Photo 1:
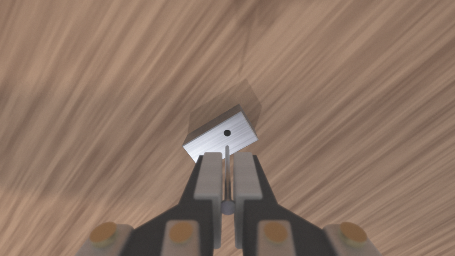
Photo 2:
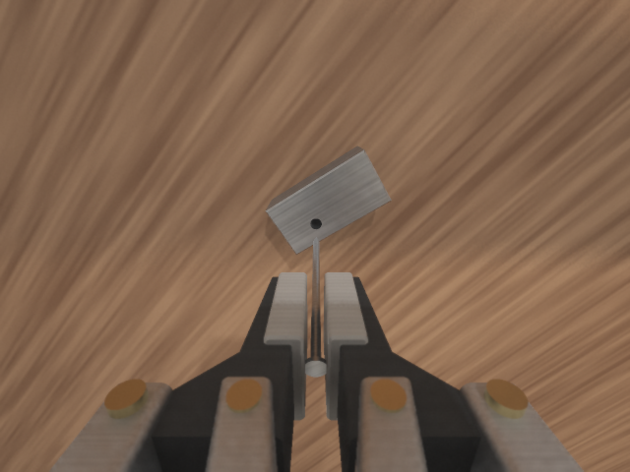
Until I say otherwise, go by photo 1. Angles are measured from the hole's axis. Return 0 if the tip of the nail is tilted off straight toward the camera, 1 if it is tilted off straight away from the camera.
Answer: 1
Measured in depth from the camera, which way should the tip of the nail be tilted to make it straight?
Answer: Toward the camera
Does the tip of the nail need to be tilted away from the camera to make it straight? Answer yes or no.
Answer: no
